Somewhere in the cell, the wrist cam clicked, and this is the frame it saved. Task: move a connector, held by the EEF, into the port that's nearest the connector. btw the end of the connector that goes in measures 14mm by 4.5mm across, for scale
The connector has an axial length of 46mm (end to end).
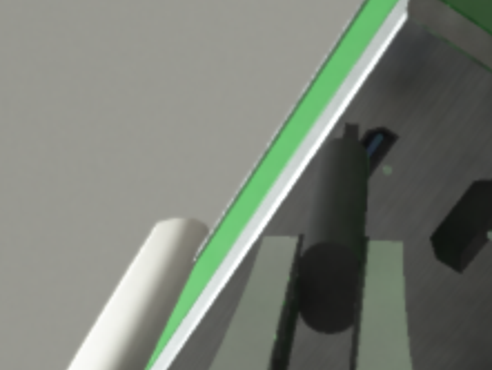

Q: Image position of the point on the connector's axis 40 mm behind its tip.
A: (331, 266)

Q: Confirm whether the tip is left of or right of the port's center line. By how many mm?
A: left, 3.8 mm

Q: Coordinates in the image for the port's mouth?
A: (366, 156)

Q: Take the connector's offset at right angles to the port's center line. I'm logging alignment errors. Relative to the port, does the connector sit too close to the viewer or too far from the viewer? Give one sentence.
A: It sits too close to the viewer.

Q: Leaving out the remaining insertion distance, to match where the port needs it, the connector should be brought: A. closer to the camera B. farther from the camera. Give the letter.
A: B

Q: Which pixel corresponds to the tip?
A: (347, 156)

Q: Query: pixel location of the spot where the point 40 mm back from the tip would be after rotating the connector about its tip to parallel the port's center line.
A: (319, 264)

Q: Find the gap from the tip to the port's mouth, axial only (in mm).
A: 18.3 mm

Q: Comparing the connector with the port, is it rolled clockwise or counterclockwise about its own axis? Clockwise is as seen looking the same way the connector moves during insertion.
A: counterclockwise

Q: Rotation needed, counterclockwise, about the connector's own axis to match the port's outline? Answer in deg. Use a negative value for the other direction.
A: -31

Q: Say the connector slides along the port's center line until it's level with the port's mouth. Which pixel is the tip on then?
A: (356, 119)

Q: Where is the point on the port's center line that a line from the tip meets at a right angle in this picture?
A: (358, 196)

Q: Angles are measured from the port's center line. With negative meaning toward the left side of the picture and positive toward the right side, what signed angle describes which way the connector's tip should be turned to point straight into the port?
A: +3°

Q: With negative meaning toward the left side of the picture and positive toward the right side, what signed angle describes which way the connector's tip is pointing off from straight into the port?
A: -3°

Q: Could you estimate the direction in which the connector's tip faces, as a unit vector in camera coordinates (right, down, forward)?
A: [0.00, -0.47, 0.88]
